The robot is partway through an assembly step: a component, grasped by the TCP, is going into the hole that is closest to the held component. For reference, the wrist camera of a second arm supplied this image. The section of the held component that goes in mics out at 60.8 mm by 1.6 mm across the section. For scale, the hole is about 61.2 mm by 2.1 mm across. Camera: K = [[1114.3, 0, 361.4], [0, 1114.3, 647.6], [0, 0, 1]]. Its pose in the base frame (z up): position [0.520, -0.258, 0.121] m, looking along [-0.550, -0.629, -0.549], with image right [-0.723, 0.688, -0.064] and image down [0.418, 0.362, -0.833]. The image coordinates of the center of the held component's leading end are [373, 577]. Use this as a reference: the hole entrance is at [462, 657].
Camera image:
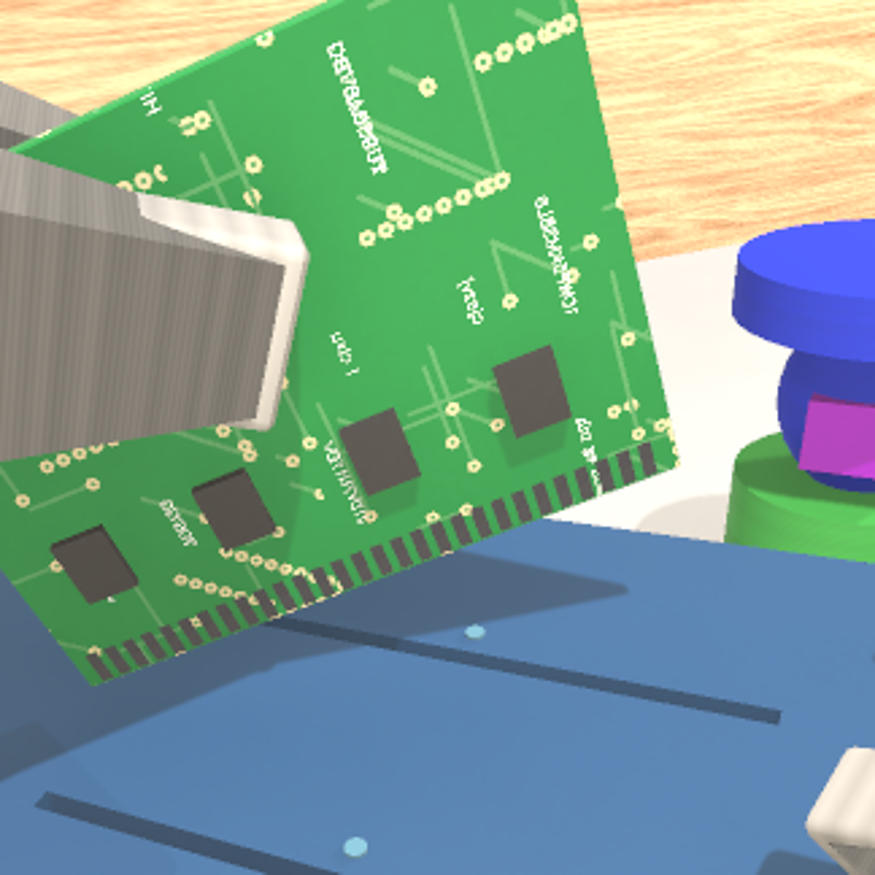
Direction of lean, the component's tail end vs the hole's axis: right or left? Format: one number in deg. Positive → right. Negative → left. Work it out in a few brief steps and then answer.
Leading end at [373, 577]
30 mm back along its center line: [240, 304]
If it were straight, that would be at [335, 272]
The difference has a component of 96.8 px left
At about 12.5 px/mm, that's 96.8 / 12.5 = 7.7 mm
Its tail end leans asin(7.7 / 30) = 15° that way, so its leading end points right
Answer: -15
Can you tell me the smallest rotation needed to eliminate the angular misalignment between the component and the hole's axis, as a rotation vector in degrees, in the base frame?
[-8, -13, 1]
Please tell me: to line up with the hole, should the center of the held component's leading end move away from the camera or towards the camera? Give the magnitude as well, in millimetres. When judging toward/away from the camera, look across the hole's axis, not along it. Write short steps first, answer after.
Leading end at [373, 577], hole at [462, 657]
Gap along the axis ≈ 10.2 mm
Pushed straight in, it lands at [382, 658]
Its miss has a component of 6.3 px away from the camera
Scale that way ≈ 6.24 px/mm
Offset = 6.3 / 6.24 = 1.0 mm
Answer: towards, 1.0 mm
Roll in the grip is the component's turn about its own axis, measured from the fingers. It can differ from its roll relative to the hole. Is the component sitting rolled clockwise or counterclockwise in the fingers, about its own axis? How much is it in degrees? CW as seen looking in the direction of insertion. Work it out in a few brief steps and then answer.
Across its leading end, its midline runs from [102, 679] to [667, 466]
Square in the fingers, that would run from [101, 698] to [656, 451]
So it's rolled about 6° clockwise
Answer: clockwise, 6°
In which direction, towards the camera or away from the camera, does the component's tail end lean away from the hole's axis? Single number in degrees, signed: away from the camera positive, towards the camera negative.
-4
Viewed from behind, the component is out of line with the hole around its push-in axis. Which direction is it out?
Counterclockwise
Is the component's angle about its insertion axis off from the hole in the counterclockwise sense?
Yes.
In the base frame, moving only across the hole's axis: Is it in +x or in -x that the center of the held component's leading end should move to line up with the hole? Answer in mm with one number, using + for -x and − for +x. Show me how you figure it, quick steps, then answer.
Move right ≈ 8.1 mm, along [-0.73, 0.68, 0.04]
Move away from the camera ≈ -1.0 mm, along [-0.68, -0.73, 0.09]
x: 8.1 × -0.73 + -1.0 × -0.68 = -5.2 mm
Answer: 5.2
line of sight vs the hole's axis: 50°
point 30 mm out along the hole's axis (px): [444, 384]
